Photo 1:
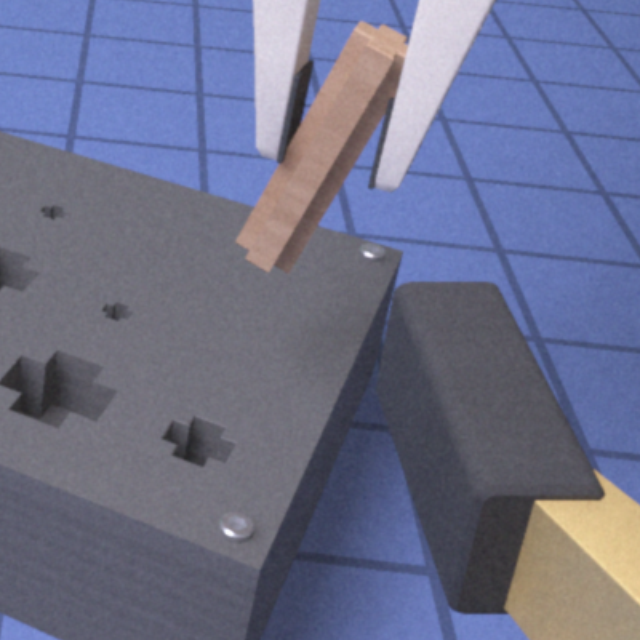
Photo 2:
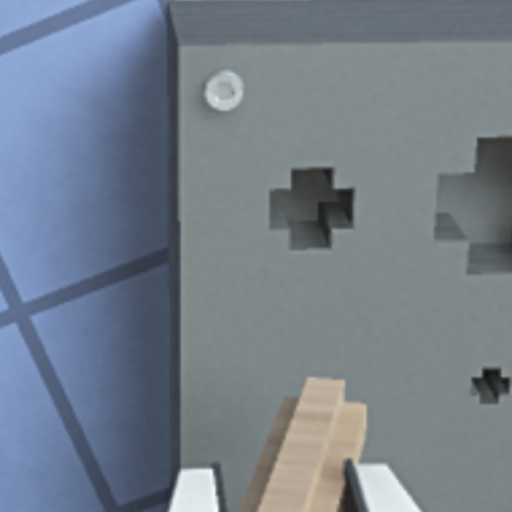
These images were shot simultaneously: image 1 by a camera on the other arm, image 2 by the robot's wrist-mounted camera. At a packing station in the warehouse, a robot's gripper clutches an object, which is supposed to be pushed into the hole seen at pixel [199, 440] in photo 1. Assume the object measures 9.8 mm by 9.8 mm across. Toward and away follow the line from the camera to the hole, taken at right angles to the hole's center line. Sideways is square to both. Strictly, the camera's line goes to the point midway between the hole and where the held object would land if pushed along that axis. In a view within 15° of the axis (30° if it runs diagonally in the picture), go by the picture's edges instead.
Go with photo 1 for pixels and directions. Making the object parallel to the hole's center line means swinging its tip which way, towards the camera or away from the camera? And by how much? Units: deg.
towards, 2 degrees
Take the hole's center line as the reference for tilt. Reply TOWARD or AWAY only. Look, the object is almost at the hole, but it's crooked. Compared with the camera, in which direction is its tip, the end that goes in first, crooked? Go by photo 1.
AWAY
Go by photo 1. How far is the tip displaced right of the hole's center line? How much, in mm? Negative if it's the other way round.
5
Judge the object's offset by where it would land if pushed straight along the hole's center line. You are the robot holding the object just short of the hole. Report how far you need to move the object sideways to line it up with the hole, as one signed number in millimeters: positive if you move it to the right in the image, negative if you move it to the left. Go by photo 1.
-5 mm
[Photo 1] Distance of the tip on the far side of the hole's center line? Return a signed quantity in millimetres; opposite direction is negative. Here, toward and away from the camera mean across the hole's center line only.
16
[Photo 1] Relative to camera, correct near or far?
Near
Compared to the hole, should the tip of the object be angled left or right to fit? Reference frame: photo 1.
Right.
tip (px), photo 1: (265, 253)
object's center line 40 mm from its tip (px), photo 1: (382, 49)
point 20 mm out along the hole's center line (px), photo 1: (216, 341)
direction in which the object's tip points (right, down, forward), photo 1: [-0.33, 0.77, 0.54]
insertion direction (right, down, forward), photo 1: [-0.07, 0.87, 0.48]
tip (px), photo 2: (325, 415)
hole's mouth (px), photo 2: (311, 210)
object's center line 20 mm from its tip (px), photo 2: (298, 496)
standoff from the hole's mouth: 28 mm
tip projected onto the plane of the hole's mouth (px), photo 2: (296, 329)
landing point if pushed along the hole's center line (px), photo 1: (239, 387)
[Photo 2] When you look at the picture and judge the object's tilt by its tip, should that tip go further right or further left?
The tip should go further left.
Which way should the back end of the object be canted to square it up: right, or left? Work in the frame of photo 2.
It should be canted right.
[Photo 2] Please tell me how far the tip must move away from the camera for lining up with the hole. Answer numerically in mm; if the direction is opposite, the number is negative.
-15
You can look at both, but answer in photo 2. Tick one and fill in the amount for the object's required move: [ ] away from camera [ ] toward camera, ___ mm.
Toward camera, 15 mm
